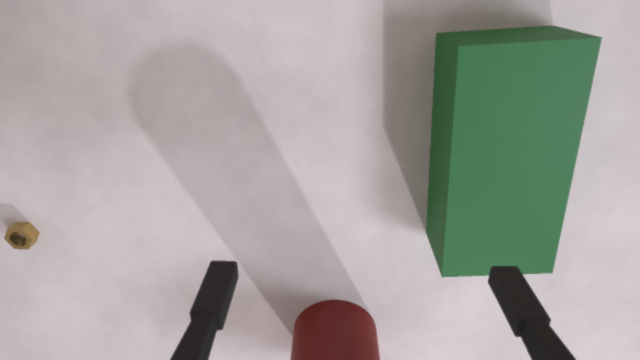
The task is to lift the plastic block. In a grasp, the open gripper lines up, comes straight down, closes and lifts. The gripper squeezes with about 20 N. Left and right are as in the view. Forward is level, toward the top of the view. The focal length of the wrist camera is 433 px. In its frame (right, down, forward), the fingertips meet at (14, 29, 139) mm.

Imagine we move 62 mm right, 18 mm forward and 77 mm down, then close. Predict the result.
It's held firmly, and lifts cleanly.

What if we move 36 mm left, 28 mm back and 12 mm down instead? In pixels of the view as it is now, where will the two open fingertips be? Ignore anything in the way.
(155, 309) and (368, 313)

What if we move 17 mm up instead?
(226, 305) and (508, 311)
